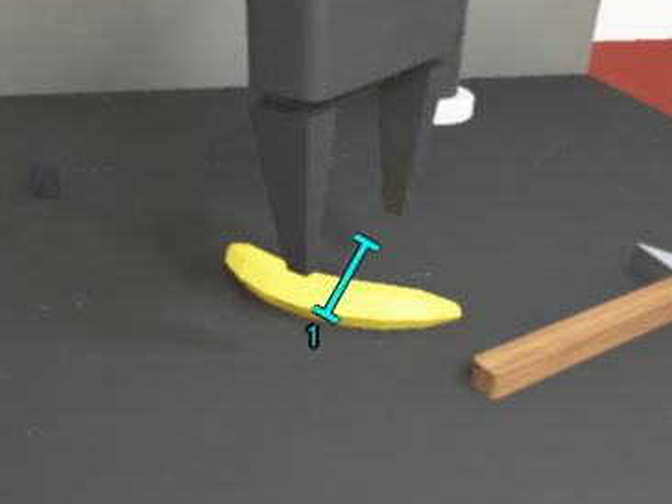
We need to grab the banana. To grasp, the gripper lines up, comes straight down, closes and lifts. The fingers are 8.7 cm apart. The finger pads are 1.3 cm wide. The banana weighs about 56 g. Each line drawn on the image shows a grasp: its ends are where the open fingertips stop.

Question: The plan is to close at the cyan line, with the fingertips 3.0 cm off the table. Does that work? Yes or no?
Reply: No
